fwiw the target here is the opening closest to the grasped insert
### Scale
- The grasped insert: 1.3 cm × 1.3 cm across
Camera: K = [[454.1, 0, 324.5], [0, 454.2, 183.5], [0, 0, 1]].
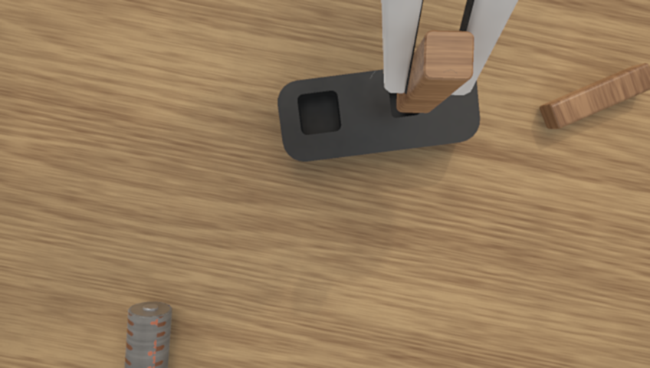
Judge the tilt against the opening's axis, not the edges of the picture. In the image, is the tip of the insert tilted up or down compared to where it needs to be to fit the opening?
down
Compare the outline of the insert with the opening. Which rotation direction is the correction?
Counterclockwise
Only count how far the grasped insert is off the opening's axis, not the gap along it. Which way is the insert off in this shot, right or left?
It's off to the left.
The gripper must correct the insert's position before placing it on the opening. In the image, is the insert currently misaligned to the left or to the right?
To the left
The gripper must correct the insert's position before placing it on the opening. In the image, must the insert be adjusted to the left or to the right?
To the right
